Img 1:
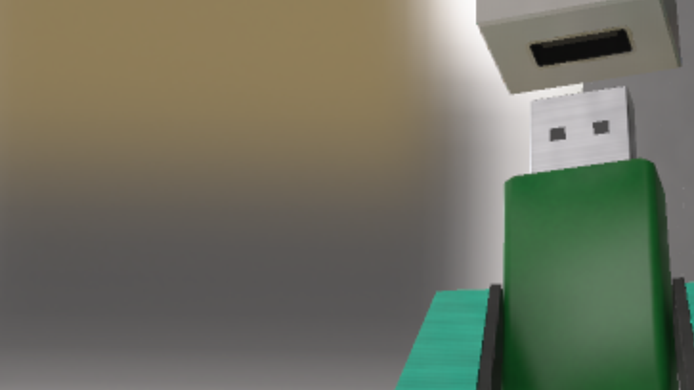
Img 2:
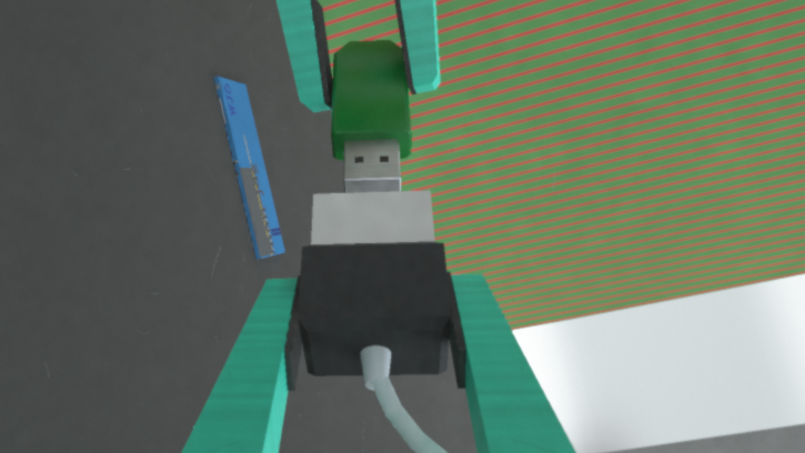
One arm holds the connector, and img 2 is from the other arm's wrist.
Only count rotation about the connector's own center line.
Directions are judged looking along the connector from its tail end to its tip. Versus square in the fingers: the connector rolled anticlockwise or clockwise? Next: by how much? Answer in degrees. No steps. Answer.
anticlockwise, 11°
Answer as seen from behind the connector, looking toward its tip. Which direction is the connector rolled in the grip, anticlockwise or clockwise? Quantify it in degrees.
anticlockwise, 11°
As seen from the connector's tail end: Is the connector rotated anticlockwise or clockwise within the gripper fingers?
anticlockwise
